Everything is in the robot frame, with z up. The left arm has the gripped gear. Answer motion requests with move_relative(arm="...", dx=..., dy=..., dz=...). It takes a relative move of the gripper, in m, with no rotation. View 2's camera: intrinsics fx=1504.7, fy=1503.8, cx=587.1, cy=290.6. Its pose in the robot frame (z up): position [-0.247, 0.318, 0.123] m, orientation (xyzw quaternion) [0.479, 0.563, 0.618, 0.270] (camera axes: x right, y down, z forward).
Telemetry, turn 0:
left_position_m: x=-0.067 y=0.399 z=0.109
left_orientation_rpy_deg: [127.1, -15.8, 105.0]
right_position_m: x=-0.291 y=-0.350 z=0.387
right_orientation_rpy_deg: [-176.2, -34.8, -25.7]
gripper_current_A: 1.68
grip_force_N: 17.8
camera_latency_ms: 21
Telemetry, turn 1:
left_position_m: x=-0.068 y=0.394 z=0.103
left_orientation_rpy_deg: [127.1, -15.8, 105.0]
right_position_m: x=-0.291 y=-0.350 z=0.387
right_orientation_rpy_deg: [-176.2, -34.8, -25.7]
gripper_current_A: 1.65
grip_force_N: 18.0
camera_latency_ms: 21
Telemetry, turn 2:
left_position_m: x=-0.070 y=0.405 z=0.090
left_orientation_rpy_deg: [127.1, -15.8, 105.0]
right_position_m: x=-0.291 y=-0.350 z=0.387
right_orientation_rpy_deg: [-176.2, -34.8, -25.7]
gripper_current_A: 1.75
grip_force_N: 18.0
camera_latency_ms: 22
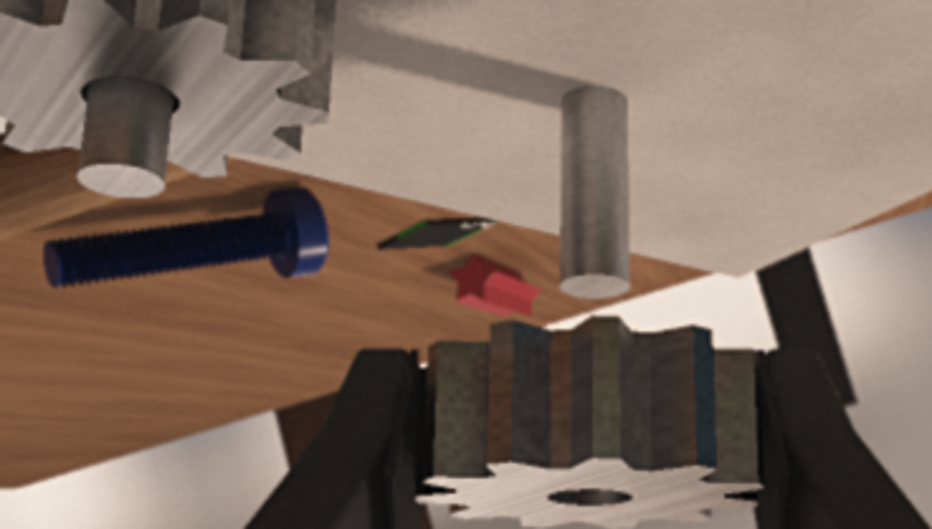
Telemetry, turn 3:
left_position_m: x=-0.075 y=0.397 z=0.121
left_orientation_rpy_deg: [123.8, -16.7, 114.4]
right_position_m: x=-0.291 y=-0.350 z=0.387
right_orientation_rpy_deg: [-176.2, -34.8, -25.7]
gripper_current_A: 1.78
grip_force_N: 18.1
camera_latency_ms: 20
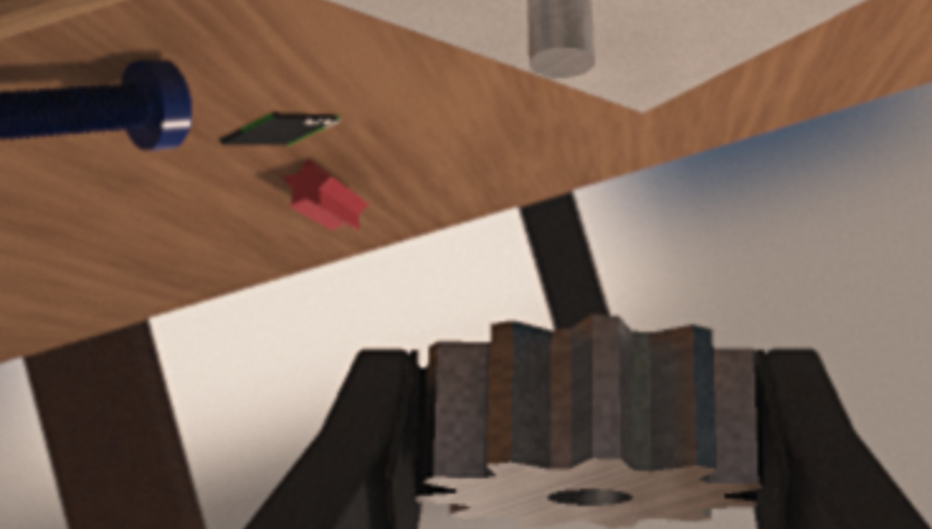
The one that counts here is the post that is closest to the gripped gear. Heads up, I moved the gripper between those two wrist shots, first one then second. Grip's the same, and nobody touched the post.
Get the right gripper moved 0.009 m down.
move_relative(arm="right", dx=0.000, dy=0.000, dz=-0.009)
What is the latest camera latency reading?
20 ms
